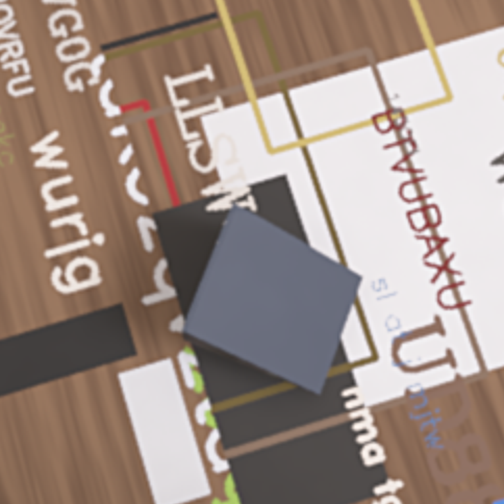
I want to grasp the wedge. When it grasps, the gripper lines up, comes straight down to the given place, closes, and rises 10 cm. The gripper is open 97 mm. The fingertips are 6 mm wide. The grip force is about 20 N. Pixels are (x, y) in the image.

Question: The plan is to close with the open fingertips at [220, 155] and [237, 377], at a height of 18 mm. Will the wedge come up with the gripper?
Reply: No.
